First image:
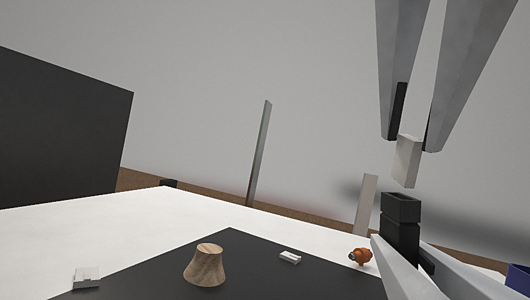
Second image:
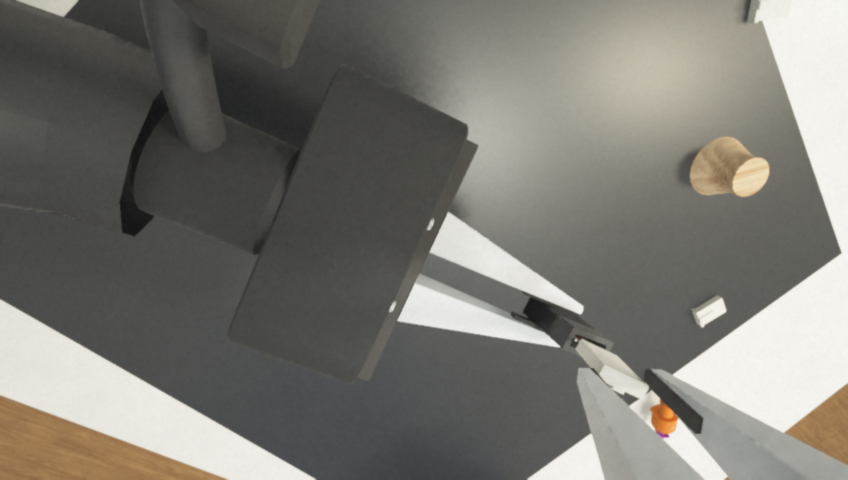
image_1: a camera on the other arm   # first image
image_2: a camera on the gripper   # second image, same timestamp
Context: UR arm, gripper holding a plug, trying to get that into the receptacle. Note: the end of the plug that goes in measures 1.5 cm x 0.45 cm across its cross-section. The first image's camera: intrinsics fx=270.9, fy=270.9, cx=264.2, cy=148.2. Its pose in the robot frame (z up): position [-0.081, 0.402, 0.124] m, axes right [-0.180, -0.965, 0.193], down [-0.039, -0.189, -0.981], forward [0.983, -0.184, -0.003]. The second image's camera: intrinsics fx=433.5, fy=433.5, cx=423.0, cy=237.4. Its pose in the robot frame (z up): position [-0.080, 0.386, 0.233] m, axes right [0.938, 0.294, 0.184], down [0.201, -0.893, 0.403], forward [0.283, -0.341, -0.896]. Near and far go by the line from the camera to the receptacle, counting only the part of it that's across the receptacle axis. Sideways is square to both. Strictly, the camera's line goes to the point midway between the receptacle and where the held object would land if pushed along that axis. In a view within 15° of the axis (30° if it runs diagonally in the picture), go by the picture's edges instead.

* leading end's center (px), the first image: (401,182)
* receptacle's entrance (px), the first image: (399,196)
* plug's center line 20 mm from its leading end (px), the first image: (409,140)
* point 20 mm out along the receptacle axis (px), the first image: (401,154)
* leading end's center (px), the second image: (596,352)
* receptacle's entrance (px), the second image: (588,345)
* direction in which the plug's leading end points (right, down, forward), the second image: [-0.01, -0.18, 0.98]
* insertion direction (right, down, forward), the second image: [-0.23, -0.25, 0.94]
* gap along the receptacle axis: 0.7 cm
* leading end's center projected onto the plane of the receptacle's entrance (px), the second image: (584,343)
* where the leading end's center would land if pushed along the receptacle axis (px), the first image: (400,197)

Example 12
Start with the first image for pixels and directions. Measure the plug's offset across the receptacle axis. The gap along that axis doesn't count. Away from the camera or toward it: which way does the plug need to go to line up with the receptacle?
away

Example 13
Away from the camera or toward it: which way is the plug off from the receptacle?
toward

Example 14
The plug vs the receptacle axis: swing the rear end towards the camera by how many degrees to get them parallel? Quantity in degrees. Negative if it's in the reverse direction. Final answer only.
-11

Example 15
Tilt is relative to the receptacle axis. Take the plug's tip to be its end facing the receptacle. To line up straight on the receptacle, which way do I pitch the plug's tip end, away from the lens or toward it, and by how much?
Toward the lens, 11°

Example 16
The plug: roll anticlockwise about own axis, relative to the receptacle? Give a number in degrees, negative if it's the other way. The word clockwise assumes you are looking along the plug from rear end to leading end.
-1

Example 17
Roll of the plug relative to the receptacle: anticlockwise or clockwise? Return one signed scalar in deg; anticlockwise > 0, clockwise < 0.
-1

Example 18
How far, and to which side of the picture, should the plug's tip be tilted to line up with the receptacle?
8° to the right

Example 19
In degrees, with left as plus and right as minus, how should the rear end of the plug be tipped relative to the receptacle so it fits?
+8°

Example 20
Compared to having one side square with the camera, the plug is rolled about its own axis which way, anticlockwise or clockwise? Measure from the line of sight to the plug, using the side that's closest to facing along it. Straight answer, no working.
anticlockwise

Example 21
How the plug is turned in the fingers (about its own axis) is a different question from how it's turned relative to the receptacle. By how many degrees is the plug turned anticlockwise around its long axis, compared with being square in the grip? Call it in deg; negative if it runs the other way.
-24

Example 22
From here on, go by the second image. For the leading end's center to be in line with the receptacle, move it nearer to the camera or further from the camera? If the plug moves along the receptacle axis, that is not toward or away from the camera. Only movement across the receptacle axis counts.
further

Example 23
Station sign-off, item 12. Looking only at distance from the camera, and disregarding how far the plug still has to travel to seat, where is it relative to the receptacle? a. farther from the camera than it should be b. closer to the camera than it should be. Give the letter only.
b
